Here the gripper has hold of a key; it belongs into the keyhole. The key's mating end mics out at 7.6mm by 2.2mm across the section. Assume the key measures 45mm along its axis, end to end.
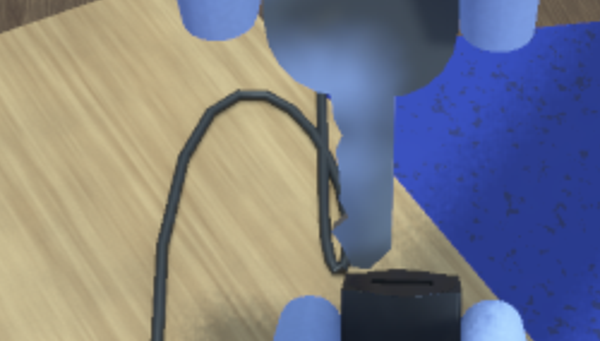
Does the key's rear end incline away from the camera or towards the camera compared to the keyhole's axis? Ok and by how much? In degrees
towards, 18°
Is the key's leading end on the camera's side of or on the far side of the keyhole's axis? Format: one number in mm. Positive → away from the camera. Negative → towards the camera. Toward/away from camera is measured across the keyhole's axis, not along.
0.9
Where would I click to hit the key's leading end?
(362, 263)
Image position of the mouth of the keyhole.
(402, 282)
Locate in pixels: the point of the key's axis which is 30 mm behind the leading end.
(362, 37)
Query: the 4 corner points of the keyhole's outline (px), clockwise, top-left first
(371, 279), (432, 280), (433, 285), (370, 284)
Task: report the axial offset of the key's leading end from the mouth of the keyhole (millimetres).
2.1 mm
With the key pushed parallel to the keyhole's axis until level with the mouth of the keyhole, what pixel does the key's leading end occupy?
(361, 279)
